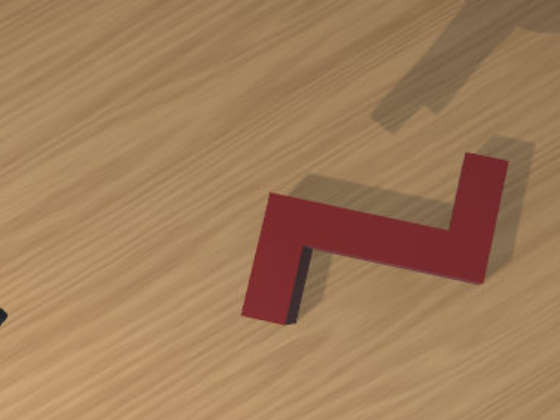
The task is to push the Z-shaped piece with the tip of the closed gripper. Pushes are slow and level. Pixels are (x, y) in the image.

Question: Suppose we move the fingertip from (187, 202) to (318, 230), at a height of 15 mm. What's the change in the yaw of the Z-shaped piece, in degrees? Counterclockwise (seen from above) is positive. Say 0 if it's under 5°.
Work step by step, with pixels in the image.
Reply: In the image, it goes mostly right.
The center of mass is at (378, 240).
The push's line passes through the center of mass.
Pushing right, through the center of mass, slides it with almost no turn.
Answer: 0
